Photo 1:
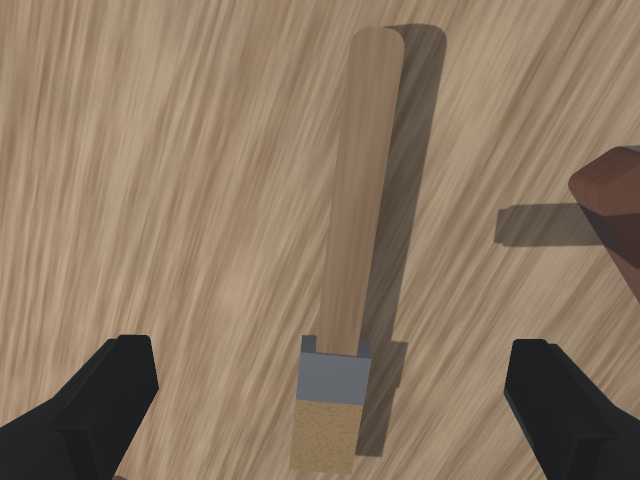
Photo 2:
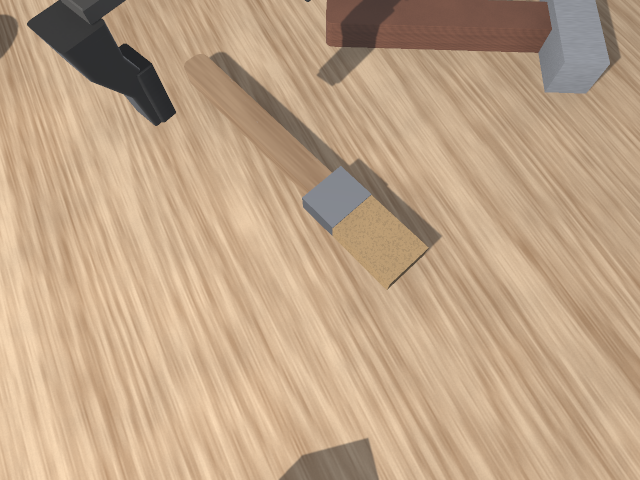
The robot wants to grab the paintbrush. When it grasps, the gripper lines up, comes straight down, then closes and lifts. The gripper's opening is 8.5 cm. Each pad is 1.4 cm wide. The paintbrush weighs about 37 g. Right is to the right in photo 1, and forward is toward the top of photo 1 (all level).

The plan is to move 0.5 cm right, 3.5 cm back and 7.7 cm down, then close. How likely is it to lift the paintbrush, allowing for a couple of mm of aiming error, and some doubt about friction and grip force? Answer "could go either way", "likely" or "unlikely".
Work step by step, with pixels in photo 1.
Open fingertips: (243, 316) and (440, 318)
Their height above the table: 0.8 cm
Way in: clear.
The fingers overlap it by 0.4 cm from their tips.
Width at the pads: 1.9 cm
Once gripped, the pads press on it head-on.
Weight: about 37 g
Center of mass: (340, 316), 0.0 cm horizontally from the middle of where it's gripped
The pads can hold that.
Answer: likely
